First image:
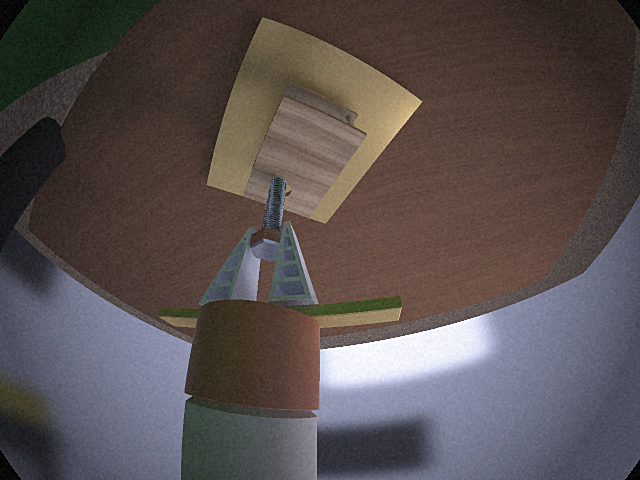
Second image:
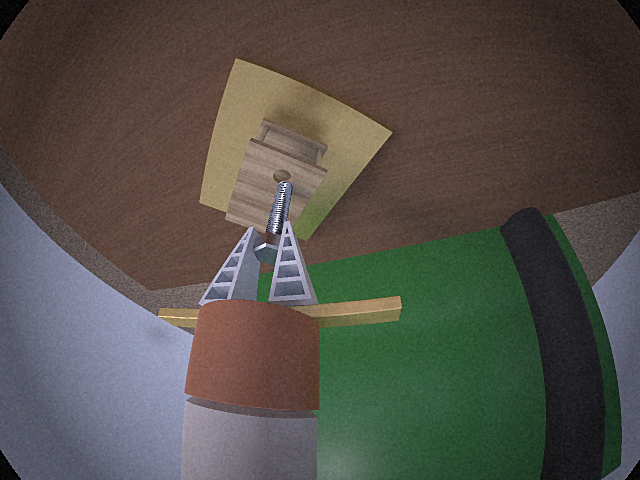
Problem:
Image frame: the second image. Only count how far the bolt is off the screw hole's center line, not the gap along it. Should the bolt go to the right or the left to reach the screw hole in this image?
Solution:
The left
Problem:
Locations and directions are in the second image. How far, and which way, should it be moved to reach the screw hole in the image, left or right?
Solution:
4.3 mm left
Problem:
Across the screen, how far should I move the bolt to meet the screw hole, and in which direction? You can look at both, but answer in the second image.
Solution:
4.3 mm to the left
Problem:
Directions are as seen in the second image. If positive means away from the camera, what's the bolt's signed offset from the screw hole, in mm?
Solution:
+7.2 mm
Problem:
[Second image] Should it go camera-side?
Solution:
Yes.
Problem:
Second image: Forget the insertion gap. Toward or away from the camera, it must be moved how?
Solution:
Toward the camera
